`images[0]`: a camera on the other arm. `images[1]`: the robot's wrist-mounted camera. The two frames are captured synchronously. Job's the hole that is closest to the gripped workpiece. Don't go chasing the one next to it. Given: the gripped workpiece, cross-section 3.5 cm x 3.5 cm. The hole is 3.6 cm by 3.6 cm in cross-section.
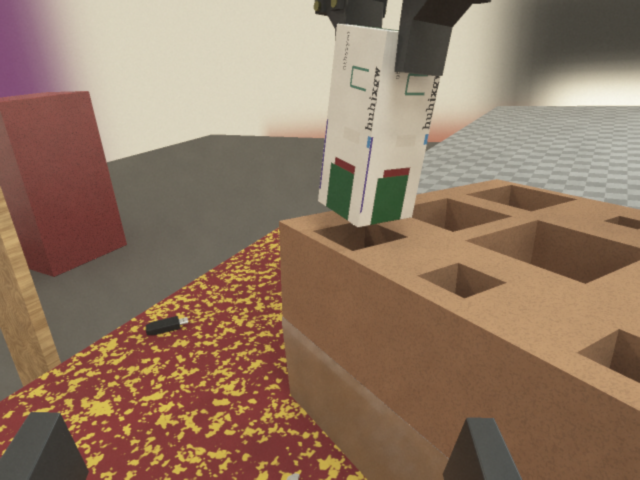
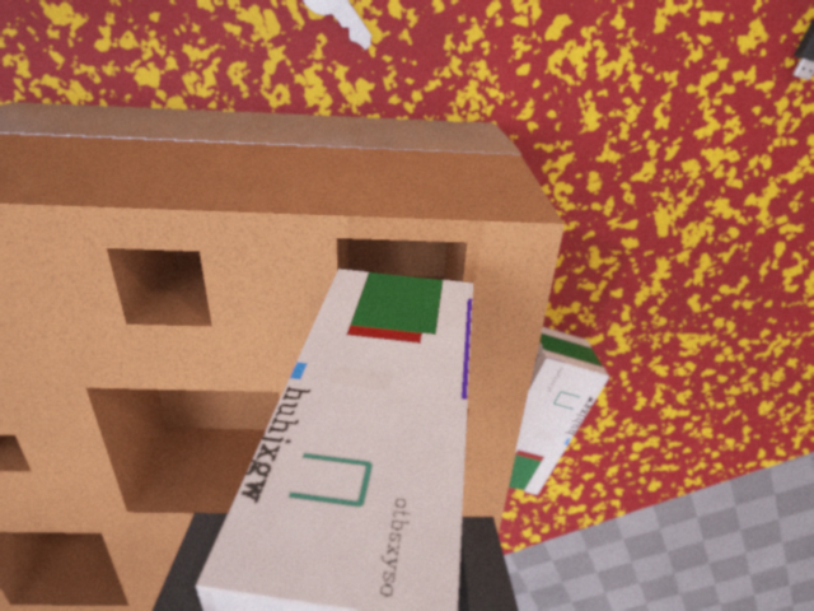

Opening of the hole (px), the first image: (359, 233)
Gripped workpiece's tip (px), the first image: (364, 209)
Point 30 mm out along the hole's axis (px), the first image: (360, 177)
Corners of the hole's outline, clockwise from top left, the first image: (312, 231), (365, 219), (408, 237), (352, 251)
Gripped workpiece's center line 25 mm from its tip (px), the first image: (371, 163)
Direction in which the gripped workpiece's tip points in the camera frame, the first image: [-0.10, 0.90, 0.43]
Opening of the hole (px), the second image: (399, 296)
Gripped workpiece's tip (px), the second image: (402, 330)
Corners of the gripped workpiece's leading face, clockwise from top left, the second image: (338, 268), (473, 282), (459, 385), (341, 371)
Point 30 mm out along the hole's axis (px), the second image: (400, 359)
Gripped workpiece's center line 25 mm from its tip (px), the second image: (388, 391)
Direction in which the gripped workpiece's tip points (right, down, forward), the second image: [0.12, -0.55, 0.83]
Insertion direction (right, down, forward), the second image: [-0.02, -0.53, 0.85]
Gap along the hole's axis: 13 mm
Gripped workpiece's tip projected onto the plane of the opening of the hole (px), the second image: (401, 305)
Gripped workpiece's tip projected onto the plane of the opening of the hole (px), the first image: (363, 232)
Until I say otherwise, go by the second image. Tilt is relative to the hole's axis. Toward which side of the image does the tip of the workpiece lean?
Right
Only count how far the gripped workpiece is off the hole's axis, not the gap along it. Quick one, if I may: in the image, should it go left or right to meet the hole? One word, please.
left
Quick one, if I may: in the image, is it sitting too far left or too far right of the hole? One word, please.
right
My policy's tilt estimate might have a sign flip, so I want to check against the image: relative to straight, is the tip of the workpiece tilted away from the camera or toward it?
The tip is tilted toward the camera.
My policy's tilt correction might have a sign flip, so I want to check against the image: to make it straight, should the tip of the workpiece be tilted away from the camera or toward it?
The tip should be tilted away from the camera.
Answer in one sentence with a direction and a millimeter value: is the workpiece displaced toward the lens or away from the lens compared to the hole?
It is displaced 3 mm away from the lens.
